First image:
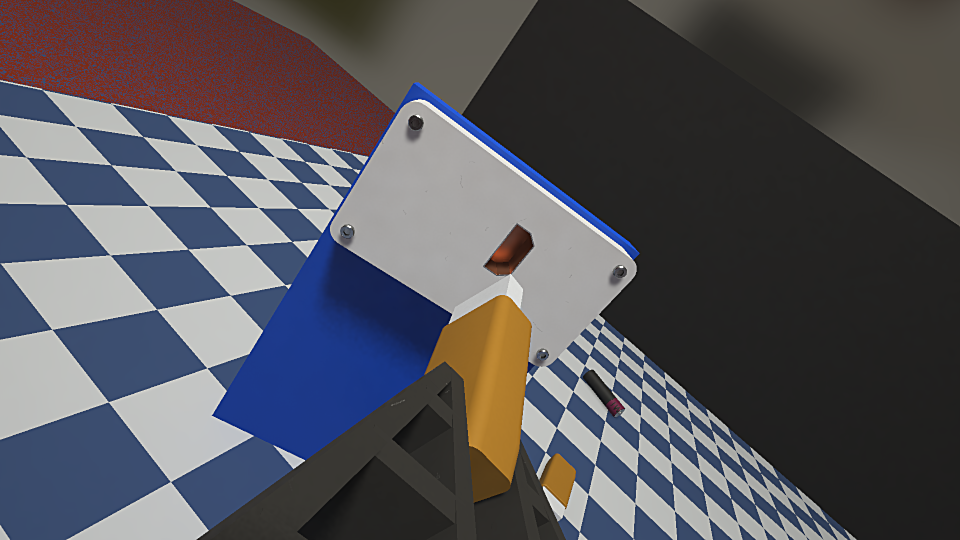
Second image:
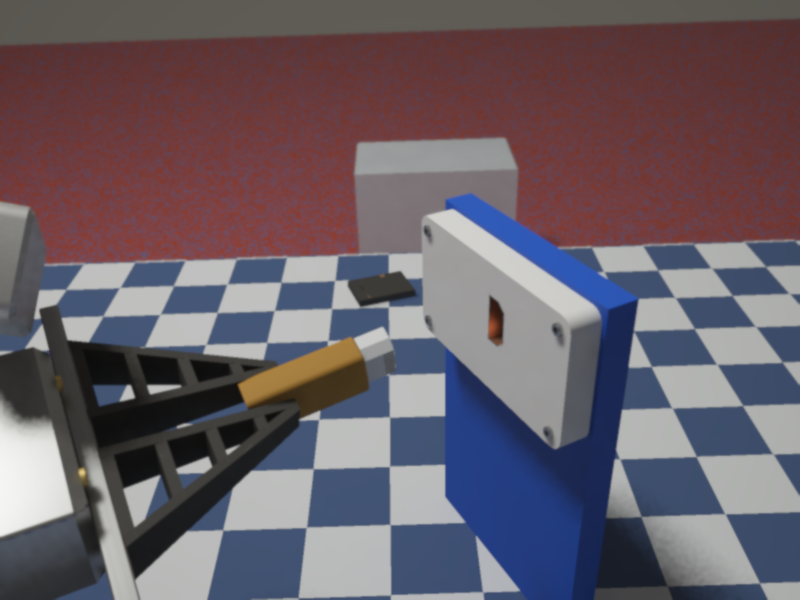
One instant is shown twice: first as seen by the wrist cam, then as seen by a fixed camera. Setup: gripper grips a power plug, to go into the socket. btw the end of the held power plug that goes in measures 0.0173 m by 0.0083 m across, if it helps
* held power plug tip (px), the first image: (492, 302)
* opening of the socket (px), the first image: (511, 253)
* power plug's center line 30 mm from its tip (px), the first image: (470, 388)
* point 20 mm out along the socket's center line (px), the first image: (515, 279)
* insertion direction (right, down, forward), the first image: [0.00, -0.41, 0.91]
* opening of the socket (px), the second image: (496, 323)
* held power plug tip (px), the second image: (390, 351)
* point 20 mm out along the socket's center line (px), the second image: (445, 339)
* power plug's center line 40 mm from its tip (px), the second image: (277, 398)
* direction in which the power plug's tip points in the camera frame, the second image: [0.90, -0.36, 0.23]
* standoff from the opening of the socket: 37.5 mm
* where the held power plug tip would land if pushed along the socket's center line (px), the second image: (485, 320)
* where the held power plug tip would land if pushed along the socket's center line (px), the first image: (489, 248)
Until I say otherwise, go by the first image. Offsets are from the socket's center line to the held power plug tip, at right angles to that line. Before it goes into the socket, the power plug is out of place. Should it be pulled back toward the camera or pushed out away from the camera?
Pushed out
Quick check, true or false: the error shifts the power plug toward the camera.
True
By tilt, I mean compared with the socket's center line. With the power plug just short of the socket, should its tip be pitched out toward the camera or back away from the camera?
Back away from the camera
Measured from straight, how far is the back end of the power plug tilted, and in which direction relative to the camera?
4°, away from the camera
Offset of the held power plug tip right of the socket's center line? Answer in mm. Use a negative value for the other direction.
-6.9
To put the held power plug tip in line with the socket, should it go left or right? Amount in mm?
right, 6.9 mm
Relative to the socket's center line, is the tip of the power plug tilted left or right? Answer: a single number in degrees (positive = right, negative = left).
10
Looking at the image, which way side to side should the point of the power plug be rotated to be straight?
Left
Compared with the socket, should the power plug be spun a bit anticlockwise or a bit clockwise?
anticlockwise
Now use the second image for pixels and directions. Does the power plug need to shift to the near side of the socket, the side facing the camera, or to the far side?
near
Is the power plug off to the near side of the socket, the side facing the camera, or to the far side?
far
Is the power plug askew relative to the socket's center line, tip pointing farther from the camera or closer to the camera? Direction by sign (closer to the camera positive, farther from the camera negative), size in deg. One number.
10
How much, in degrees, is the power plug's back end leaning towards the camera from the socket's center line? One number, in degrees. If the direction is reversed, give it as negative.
-10
